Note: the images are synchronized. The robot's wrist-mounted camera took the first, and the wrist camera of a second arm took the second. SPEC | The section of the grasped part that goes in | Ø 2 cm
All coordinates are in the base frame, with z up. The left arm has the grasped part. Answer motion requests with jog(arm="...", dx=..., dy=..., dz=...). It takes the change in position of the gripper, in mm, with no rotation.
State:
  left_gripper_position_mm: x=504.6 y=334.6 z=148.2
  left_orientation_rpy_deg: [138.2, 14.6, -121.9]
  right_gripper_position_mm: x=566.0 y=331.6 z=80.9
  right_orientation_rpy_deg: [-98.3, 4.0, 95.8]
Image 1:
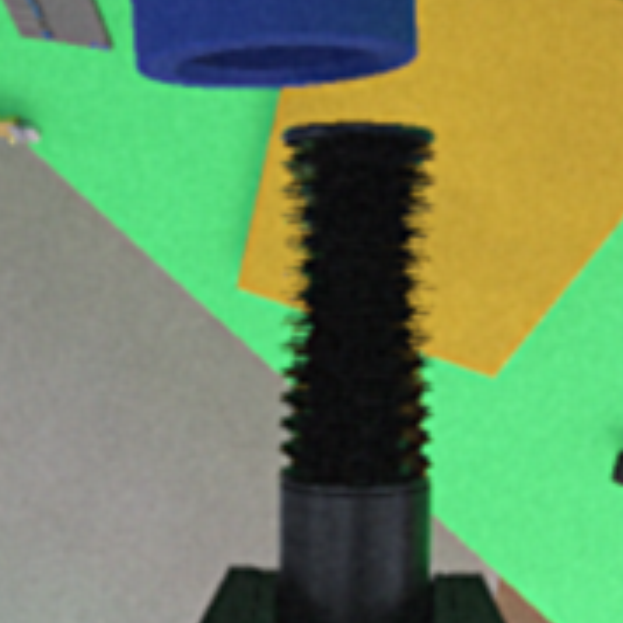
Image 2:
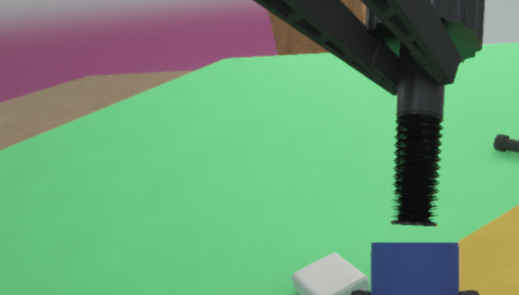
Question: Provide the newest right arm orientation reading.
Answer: [-98.3, 4.0, 95.8]

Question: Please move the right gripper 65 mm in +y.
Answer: jog(arm="right", dx=0.0, dy=65.0, dz=0.0)
